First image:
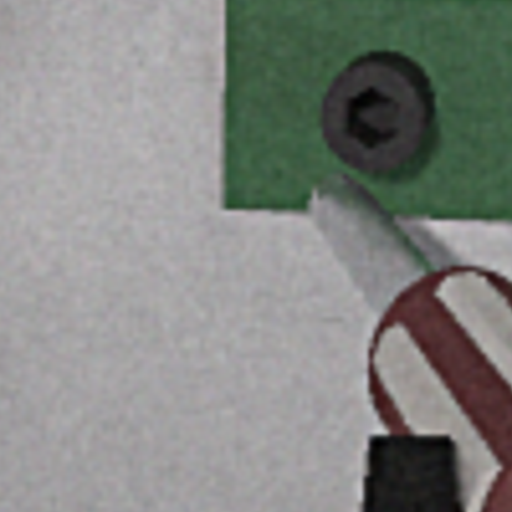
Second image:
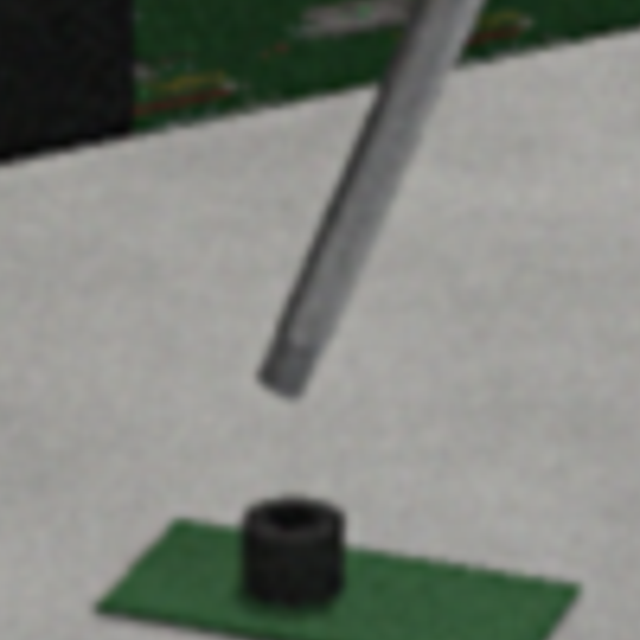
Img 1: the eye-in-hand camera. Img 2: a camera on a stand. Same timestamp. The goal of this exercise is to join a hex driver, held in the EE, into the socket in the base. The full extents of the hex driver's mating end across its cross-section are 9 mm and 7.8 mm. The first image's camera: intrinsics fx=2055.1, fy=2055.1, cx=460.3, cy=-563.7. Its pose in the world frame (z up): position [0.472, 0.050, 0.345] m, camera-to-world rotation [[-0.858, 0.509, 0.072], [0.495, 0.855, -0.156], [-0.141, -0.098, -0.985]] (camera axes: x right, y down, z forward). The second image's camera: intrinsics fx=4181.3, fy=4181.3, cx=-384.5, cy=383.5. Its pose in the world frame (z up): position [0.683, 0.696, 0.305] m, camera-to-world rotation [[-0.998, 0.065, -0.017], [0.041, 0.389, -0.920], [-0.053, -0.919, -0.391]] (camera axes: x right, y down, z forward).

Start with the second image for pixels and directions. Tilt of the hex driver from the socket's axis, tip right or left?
left

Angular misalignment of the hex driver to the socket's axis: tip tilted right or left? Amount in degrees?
left, 20°

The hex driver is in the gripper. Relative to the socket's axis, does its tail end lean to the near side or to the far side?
near side

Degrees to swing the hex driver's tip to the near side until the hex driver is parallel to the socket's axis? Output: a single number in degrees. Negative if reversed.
4

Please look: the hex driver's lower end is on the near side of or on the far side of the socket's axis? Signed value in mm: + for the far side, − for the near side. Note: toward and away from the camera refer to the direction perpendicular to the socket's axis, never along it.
-5.7

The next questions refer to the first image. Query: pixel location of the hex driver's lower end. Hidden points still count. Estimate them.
(336, 201)

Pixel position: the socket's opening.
(371, 118)

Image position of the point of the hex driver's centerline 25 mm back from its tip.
(366, 240)

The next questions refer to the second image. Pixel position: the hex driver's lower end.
(280, 386)

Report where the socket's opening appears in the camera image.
(293, 518)

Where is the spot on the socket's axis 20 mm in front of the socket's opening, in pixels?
(295, 405)

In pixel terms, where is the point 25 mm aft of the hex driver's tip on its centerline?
(338, 253)

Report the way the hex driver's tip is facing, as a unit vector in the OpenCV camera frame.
[-0.29, 0.83, 0.48]

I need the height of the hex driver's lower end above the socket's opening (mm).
25.6 mm

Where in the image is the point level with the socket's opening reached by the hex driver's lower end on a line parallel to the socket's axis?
(279, 533)

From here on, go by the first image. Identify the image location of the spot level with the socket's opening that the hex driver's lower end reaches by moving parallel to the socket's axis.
(369, 158)
